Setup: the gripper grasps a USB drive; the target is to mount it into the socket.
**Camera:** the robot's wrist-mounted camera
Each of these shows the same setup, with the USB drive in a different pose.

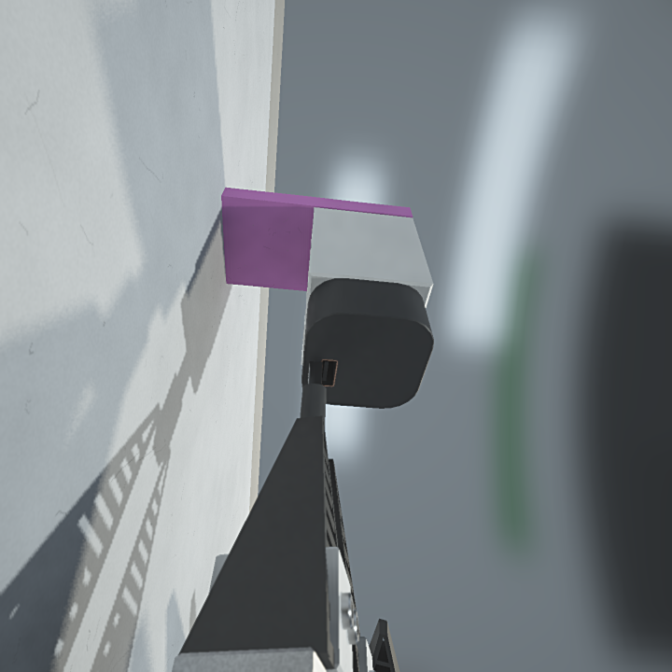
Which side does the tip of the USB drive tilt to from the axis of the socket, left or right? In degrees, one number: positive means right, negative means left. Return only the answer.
1
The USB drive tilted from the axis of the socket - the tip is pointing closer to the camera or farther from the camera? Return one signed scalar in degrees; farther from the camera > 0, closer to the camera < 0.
-2
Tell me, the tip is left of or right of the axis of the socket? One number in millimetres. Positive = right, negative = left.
-5
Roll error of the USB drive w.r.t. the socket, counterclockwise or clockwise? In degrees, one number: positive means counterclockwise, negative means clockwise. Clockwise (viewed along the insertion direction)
0
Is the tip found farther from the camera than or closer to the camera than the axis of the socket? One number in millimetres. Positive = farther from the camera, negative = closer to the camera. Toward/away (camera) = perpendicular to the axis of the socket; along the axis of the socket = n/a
0
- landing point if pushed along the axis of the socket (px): (314, 372)

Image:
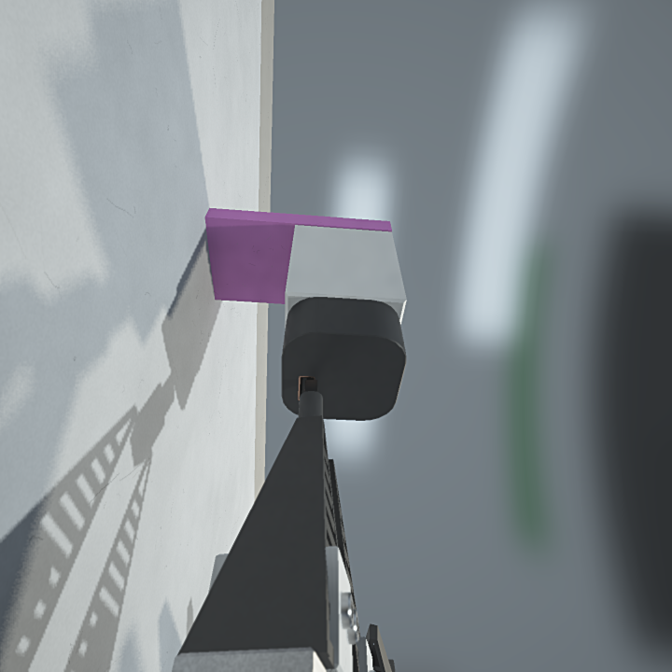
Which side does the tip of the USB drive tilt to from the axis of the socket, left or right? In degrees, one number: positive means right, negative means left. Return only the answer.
-1
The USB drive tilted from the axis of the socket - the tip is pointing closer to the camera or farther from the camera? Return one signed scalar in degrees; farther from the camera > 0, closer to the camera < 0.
16
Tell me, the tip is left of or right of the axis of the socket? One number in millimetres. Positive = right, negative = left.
2
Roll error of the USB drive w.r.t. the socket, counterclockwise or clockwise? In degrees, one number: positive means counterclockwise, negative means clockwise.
3
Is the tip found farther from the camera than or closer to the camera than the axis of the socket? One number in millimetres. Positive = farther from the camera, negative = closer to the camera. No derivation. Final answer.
0
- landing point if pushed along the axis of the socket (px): (312, 390)
